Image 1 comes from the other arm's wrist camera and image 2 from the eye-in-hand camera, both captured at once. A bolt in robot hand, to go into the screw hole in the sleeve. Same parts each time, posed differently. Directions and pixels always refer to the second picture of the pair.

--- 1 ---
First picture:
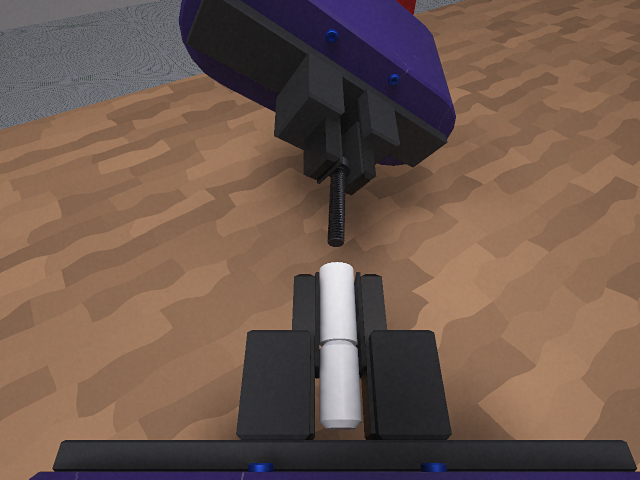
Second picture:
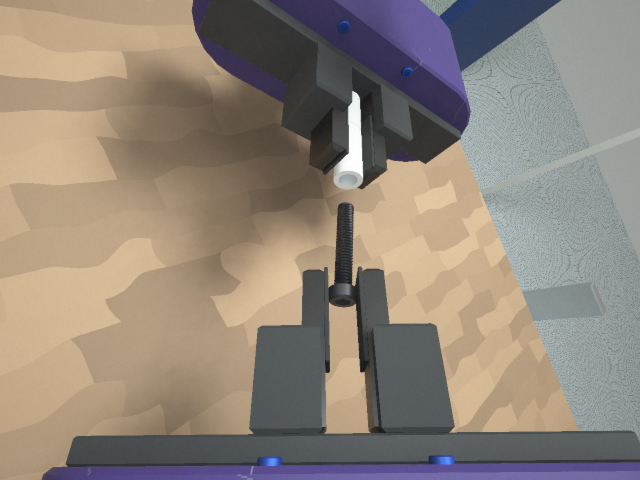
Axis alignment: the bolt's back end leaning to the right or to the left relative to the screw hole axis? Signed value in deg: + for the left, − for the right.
2

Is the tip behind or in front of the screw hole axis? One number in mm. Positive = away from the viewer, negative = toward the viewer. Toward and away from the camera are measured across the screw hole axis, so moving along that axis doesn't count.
1

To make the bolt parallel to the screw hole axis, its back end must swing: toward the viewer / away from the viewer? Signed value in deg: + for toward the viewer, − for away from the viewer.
-3

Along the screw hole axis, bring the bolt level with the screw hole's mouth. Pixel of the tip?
(345, 182)

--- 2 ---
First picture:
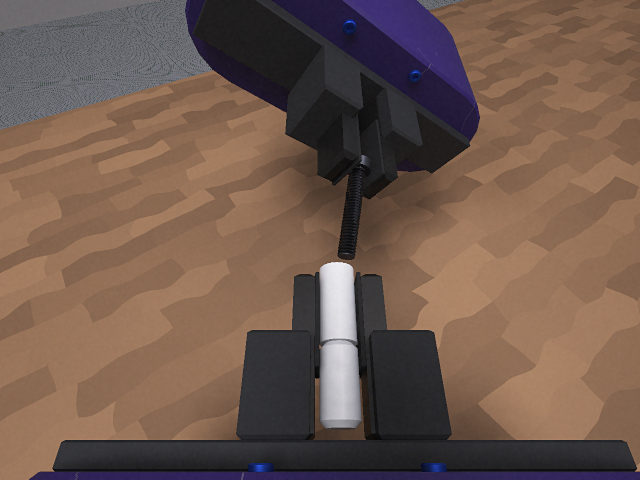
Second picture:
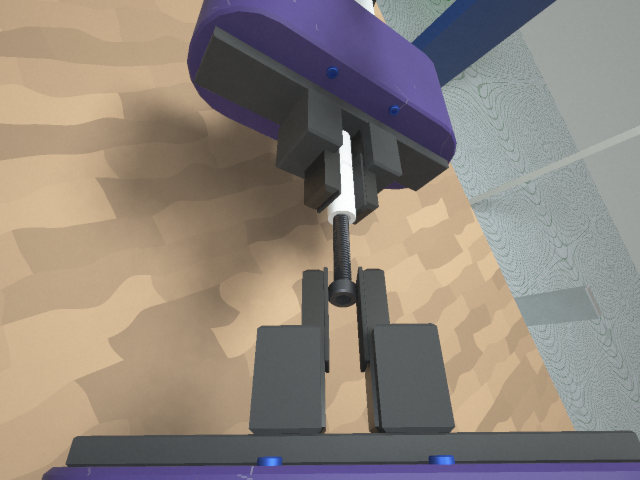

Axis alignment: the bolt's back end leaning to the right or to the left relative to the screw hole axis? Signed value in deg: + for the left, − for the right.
1

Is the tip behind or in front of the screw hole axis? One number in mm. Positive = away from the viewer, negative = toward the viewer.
-4

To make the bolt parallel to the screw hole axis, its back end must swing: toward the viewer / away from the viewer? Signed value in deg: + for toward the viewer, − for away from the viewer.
-14

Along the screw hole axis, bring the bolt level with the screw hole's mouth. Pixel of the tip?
(340, 212)

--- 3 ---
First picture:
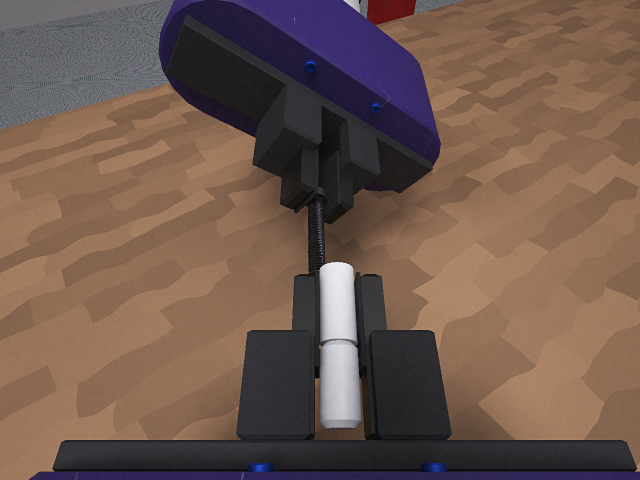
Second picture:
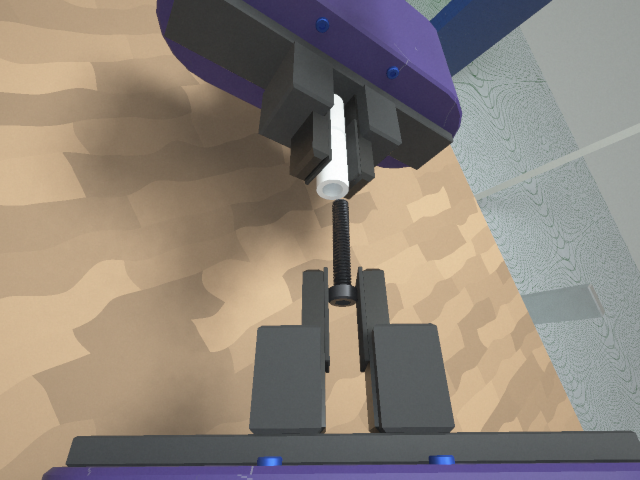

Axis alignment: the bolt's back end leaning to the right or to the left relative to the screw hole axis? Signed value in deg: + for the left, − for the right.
1

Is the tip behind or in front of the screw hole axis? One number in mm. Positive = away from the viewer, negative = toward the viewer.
7

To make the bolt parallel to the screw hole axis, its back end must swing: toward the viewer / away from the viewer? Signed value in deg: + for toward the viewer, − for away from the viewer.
3

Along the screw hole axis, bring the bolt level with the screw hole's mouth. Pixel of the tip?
(340, 202)
